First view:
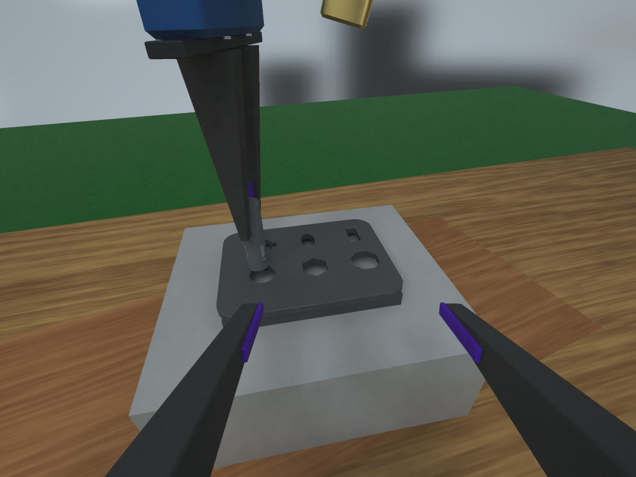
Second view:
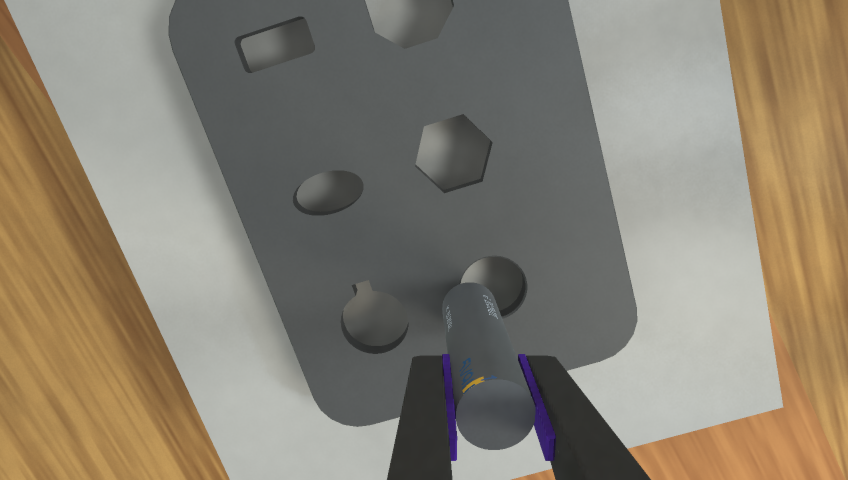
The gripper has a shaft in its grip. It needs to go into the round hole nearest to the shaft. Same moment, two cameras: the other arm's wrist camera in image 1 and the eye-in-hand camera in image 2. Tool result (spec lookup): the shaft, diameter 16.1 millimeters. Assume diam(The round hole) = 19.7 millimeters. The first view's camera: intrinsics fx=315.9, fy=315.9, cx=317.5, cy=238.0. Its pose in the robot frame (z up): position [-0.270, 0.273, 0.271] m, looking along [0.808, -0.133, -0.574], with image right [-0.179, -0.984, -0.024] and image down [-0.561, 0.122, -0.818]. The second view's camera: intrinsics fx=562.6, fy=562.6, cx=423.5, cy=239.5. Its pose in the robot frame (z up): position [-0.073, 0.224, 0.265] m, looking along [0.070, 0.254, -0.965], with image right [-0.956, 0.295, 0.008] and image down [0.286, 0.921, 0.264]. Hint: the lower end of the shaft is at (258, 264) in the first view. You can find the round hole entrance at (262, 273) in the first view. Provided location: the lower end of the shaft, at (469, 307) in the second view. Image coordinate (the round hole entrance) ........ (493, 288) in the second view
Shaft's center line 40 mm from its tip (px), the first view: (251, 222)
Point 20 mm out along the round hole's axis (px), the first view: (259, 253)
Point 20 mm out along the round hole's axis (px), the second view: (502, 314)
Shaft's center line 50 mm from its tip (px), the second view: (491, 397)
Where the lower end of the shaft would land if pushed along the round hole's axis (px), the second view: (468, 304)
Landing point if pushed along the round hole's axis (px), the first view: (258, 267)

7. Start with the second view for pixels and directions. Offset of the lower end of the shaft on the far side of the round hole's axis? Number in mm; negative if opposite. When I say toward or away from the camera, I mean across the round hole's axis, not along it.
2.7

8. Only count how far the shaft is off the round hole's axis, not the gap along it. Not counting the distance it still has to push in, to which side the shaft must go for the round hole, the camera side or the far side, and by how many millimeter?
To the camera side, 2.7 mm.

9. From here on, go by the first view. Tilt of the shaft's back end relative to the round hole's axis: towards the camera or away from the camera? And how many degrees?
0°
